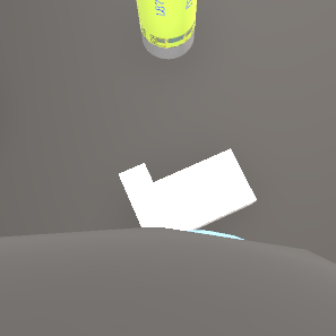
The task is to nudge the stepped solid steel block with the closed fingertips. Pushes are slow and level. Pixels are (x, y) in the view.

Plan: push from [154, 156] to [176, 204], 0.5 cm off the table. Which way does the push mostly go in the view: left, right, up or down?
down

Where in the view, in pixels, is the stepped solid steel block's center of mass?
[176, 202]

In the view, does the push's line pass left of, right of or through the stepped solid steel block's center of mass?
Through it

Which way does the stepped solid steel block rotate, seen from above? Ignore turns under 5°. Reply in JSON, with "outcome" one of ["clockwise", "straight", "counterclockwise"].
{"outcome": "straight"}
